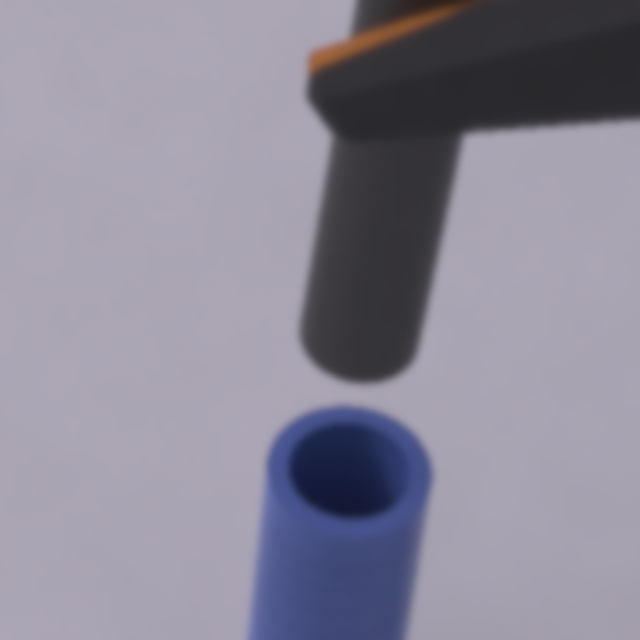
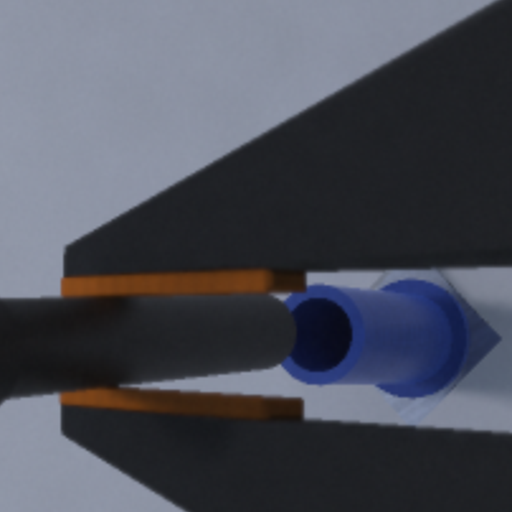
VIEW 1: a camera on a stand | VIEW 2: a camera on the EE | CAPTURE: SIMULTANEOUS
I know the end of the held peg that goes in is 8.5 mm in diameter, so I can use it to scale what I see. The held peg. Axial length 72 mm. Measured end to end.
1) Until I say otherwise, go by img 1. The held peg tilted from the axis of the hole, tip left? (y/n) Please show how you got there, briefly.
Tip at [358, 343]
20 mm back along its center line: [393, 159]
If it were straight, that would be at [383, 149]
The difference has a component of 11.0 px right
At about 15.27 px/mm, that's 11.0 / 15.27 = 0.7 mm
Its back end leans asin(0.7 / 20) = 2° that way, so its tip points left
Final answer: Yes
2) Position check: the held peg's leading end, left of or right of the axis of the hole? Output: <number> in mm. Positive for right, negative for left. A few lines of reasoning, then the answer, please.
Tip at [358, 343], hole at [349, 470]
Gap along the axis ≈ 14.1 mm
Pushed straight in, it lands at [341, 468]
Its miss has a component of 8.3 px left
Scale that way ≈ 14.0 px/mm
Offset = 8.3 / 14.0 = 0.6 mm
Final answer: -0.6
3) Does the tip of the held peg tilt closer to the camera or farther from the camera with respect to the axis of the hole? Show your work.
If it were straight, the held peg would be seen about 40° from end-on
It's seen about 38° from end-on
Its back end leans 40 - 38 = 2° closer to the camera, so its tip points farther from the camera
Final answer: Farther
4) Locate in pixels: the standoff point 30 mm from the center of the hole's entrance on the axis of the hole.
[387, 192]
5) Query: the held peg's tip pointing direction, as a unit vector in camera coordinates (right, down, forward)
[-0.06, 0.59, 0.80]
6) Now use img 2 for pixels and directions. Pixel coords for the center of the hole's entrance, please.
[317, 334]
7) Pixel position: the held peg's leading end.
[264, 331]
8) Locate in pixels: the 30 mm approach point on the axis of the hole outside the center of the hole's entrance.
[205, 330]
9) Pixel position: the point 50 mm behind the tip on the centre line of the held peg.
[43, 346]
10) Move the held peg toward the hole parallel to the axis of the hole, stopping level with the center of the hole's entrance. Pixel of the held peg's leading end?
[313, 333]
